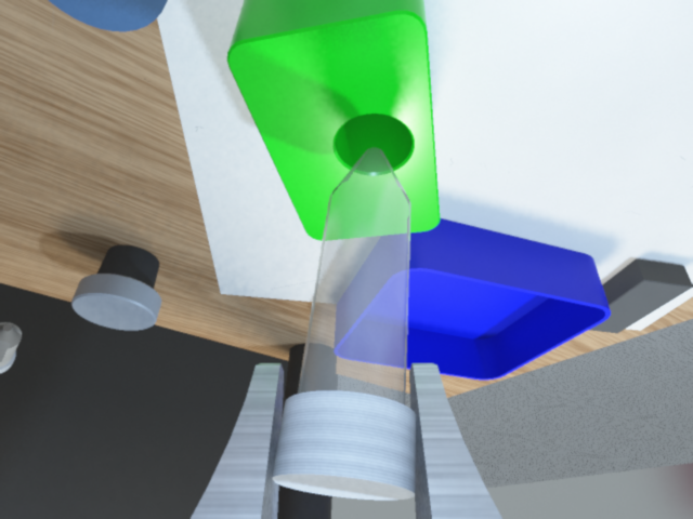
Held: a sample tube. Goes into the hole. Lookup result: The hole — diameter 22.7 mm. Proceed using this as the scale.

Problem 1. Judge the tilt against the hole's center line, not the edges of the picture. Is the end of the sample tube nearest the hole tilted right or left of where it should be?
right
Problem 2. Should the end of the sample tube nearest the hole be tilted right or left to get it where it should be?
left
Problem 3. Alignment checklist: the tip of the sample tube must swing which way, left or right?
left
